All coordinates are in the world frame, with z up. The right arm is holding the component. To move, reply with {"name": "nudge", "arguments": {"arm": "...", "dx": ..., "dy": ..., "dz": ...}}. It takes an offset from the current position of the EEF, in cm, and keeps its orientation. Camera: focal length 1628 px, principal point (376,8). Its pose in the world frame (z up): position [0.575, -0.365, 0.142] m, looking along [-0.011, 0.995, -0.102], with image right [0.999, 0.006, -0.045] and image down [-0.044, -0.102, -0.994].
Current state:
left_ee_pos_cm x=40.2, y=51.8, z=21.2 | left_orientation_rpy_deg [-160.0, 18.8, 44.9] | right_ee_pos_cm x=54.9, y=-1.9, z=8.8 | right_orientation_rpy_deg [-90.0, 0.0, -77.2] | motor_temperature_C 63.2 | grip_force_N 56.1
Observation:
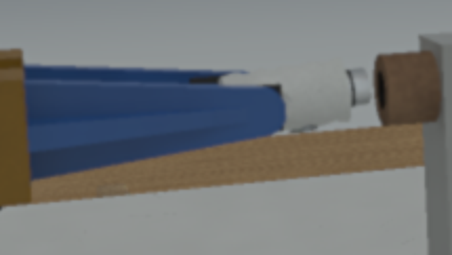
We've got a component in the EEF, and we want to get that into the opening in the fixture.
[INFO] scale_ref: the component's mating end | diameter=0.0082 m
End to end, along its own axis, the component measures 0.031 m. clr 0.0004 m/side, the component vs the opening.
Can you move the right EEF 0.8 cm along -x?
{"name": "nudge", "arguments": {"arm": "right", "dx": -0.8, "dy": 0.0, "dz": 0.0}}
